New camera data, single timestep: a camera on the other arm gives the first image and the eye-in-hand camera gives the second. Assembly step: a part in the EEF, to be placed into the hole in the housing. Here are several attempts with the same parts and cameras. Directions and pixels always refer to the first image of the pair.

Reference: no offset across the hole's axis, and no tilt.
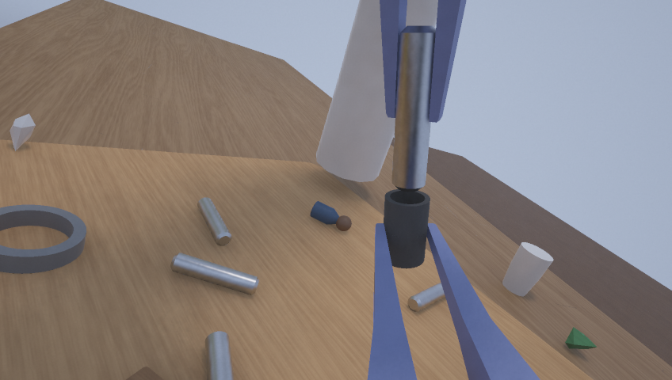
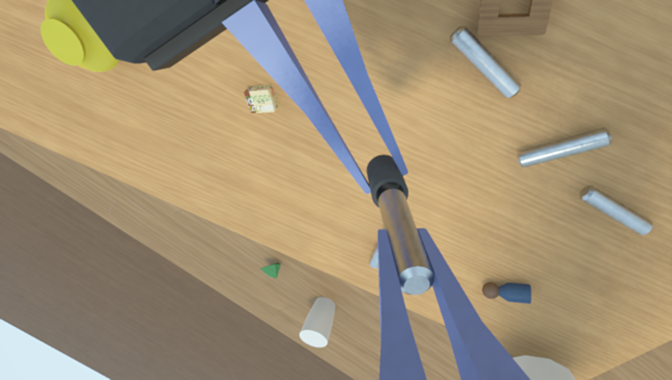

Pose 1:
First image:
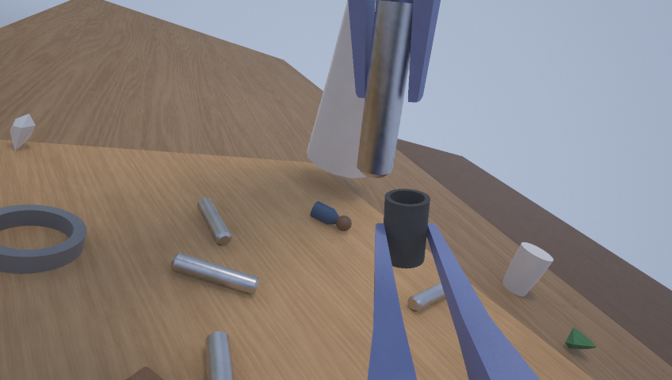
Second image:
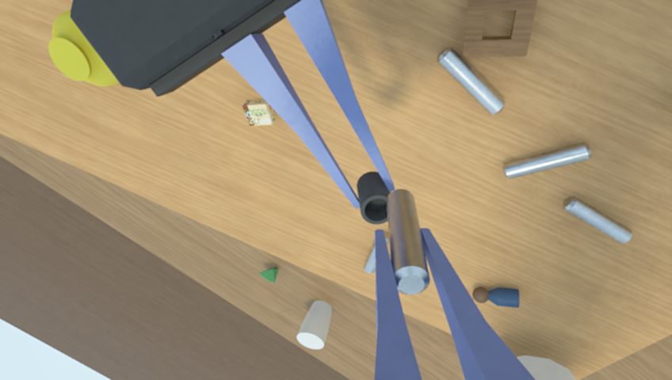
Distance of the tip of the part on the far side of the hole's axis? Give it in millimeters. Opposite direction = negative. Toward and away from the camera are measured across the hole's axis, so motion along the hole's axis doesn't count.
-8.8

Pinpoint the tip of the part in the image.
[373, 173]

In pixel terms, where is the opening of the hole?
[407, 197]

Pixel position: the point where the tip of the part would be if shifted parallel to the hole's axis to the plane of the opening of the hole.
[372, 205]

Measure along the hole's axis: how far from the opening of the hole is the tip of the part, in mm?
11.2 mm

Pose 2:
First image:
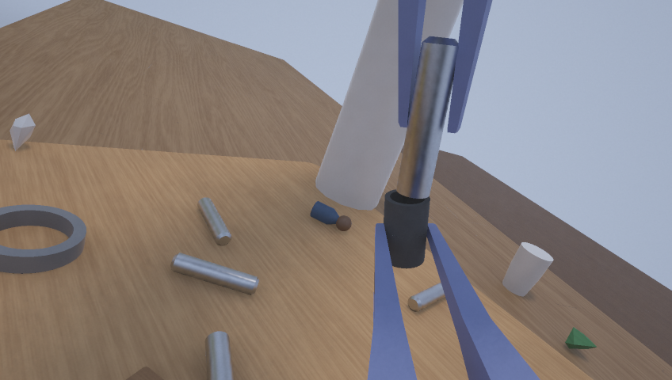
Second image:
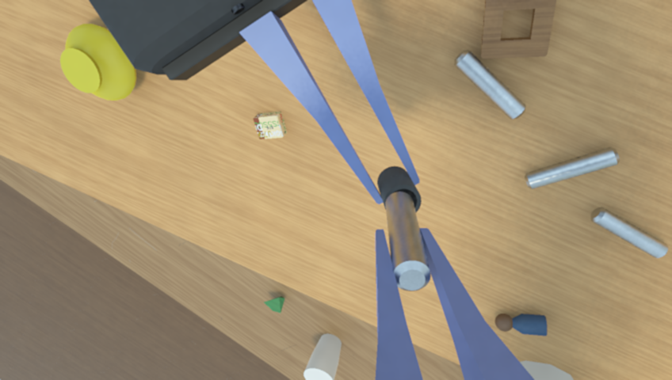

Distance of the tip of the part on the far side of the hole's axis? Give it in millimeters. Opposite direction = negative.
-0.8

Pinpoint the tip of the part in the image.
[411, 196]

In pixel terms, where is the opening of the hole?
[407, 197]

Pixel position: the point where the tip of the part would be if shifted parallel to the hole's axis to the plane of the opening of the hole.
[411, 198]

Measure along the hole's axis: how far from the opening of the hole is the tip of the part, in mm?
0.5 mm

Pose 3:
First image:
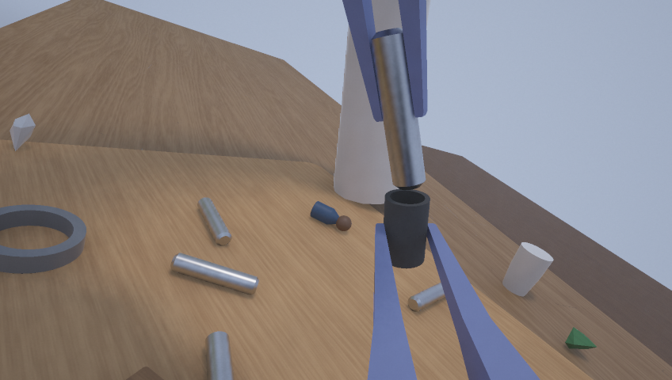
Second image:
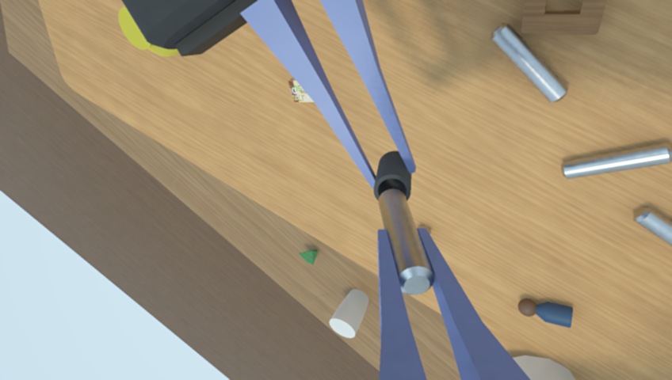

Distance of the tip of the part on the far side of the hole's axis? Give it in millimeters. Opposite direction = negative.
1.7

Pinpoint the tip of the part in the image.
[409, 186]

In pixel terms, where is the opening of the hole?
[407, 197]

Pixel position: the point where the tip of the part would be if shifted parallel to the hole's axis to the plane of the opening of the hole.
[409, 195]

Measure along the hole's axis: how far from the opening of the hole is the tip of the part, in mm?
3.3 mm

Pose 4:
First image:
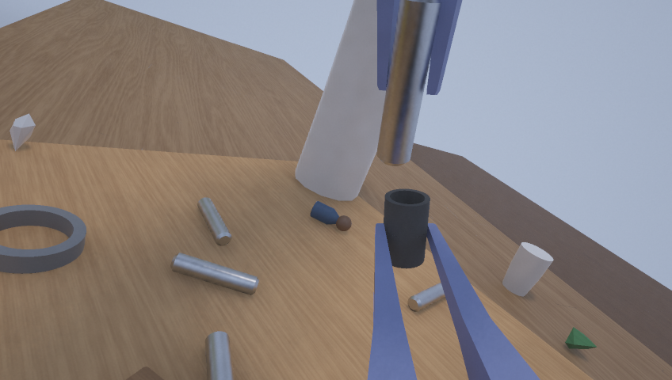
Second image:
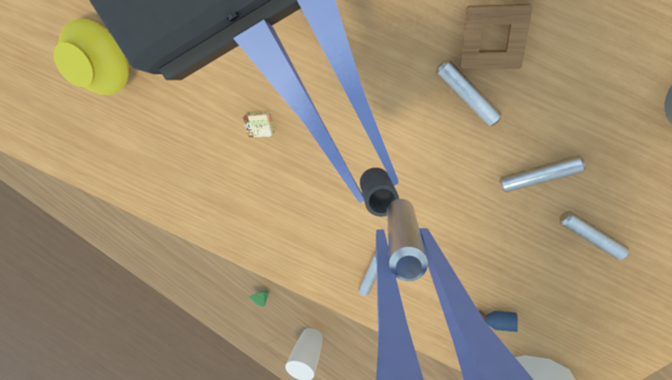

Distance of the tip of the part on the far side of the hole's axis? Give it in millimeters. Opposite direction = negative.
0.6

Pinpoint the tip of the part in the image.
[392, 160]

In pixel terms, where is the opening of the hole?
[407, 197]

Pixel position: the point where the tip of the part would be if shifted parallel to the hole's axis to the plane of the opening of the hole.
[390, 195]

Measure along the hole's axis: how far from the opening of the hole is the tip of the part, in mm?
12.6 mm
